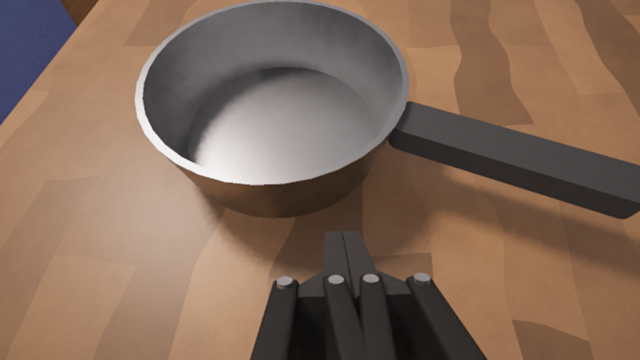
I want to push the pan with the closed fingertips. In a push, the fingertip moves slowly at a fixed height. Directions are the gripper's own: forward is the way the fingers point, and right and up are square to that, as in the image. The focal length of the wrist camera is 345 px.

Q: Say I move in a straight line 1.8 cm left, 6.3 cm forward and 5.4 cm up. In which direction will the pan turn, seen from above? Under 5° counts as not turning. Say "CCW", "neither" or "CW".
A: neither
